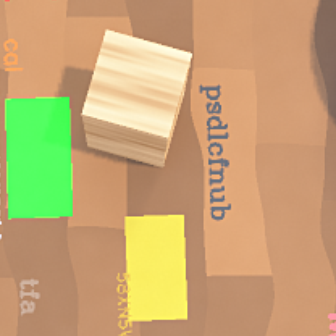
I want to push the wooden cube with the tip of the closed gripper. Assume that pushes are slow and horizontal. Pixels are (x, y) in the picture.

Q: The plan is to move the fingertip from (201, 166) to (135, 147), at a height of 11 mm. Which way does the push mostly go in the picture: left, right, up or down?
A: left

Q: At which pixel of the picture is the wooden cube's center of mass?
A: (136, 103)

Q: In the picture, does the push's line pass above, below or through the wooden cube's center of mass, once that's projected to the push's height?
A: Below it

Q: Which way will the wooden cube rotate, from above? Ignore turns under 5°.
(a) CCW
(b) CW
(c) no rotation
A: b
